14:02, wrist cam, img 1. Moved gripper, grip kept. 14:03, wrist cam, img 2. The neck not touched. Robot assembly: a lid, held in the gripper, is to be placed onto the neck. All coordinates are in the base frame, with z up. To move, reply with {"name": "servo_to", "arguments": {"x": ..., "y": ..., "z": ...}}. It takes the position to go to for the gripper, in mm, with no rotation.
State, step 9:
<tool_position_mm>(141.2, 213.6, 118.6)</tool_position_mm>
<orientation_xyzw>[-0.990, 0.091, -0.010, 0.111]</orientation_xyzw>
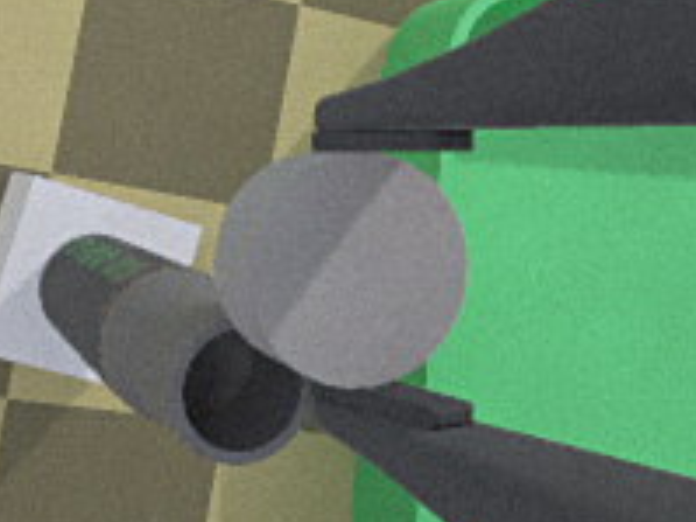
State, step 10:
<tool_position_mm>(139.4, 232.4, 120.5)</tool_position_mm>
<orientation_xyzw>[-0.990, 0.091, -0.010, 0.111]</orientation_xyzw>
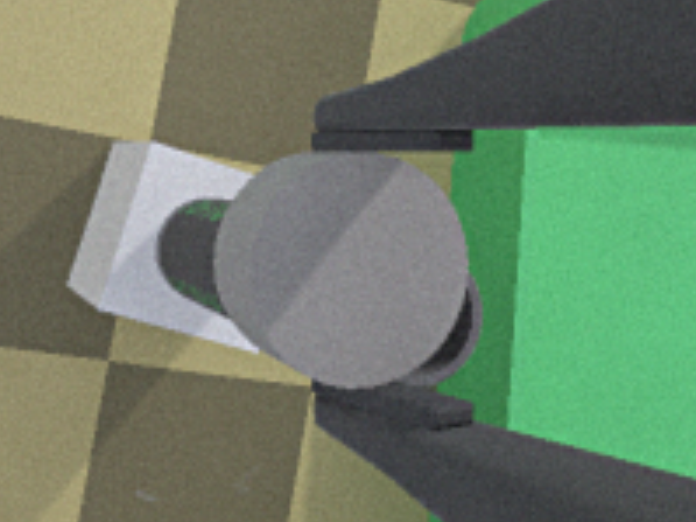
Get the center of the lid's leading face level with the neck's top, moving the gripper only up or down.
{"name": "servo_to", "arguments": {"x": 139.4, "y": 232.4, "z": 118.5}}

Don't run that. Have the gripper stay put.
{"name": "servo_to", "arguments": {"x": 139.4, "y": 232.4, "z": 120.5}}

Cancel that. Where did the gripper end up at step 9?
(141.2, 213.6, 118.6)

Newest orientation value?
[-0.990, 0.091, -0.010, 0.111]
